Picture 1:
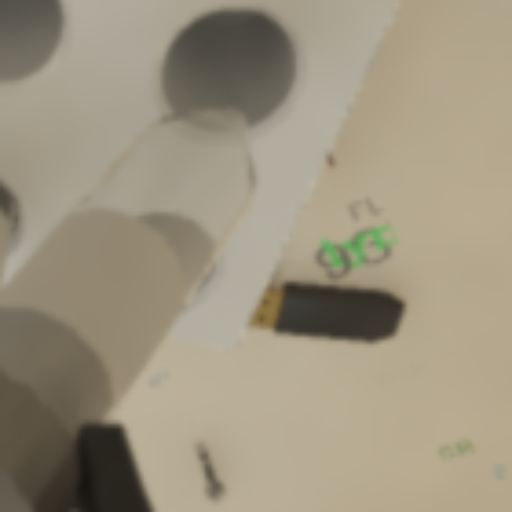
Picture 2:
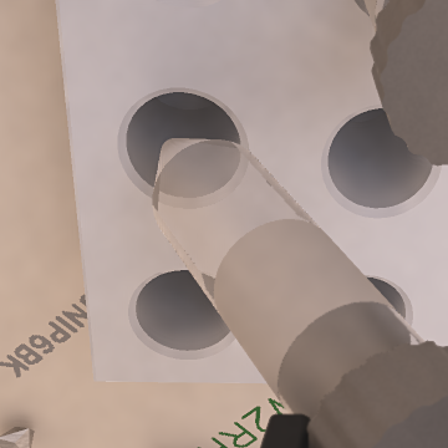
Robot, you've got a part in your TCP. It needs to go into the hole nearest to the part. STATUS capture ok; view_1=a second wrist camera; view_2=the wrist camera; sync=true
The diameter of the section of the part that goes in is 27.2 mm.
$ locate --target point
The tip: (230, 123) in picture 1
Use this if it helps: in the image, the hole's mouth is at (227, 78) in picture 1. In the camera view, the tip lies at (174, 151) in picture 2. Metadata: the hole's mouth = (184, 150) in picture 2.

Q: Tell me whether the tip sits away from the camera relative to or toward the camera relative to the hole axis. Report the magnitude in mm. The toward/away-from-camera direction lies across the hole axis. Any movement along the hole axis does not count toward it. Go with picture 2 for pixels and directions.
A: toward, 4.6 mm
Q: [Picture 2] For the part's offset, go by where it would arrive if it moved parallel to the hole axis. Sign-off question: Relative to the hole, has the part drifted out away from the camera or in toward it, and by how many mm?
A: In toward the camera, 4.6 mm
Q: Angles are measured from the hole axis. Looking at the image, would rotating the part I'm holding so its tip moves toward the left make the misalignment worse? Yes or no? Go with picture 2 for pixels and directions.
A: Yes
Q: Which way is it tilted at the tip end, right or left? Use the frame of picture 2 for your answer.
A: left
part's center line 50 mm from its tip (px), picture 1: (138, 244)
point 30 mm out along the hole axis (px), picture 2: (183, 211)
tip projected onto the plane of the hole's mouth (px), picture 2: (174, 132)
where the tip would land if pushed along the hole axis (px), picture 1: (230, 100)
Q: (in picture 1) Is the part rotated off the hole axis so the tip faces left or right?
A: right
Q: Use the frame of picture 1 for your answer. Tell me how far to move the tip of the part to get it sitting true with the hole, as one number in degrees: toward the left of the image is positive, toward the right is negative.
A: 19.7°
